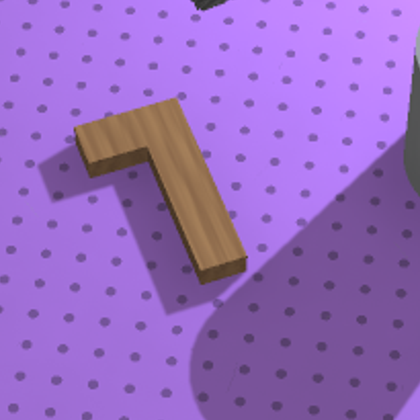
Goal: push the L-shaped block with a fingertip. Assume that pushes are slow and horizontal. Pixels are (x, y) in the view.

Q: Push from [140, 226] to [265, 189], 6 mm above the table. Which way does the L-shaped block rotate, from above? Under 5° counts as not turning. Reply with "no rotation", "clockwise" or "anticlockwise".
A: anticlockwise
